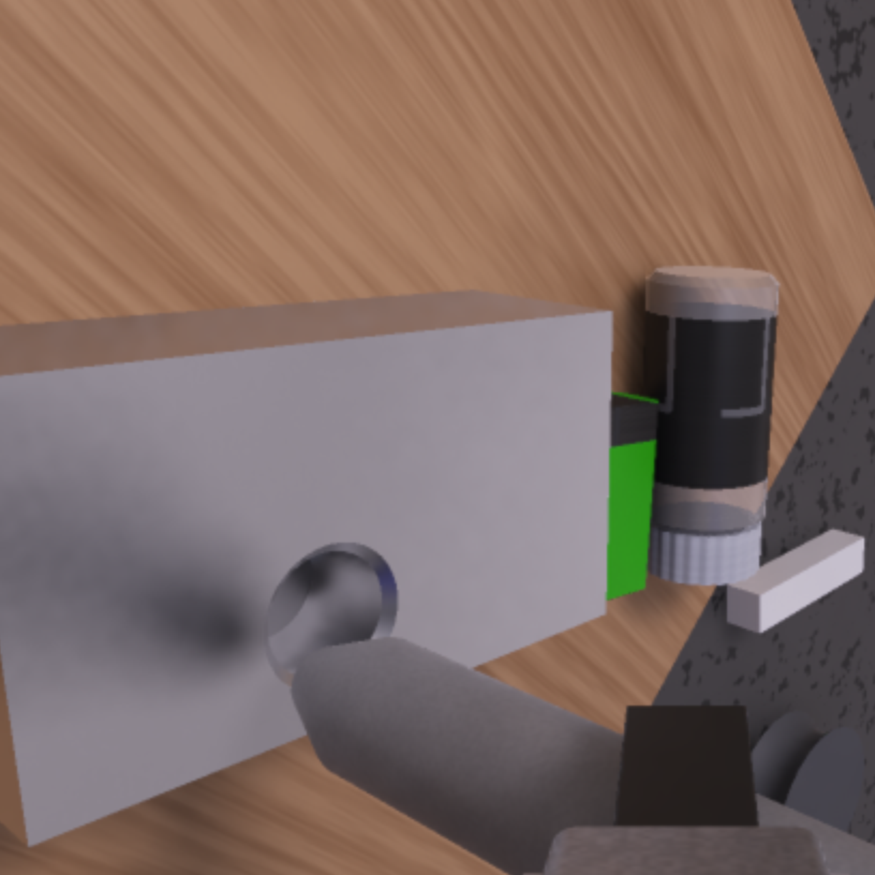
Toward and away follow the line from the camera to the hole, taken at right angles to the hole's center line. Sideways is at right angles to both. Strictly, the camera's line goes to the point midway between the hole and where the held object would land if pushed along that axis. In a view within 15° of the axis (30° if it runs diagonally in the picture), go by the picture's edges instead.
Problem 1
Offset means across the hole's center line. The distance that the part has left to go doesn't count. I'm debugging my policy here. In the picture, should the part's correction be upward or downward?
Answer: Upward
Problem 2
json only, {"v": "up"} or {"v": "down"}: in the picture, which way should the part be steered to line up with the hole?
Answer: {"v": "up"}
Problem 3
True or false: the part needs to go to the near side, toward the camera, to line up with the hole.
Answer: False
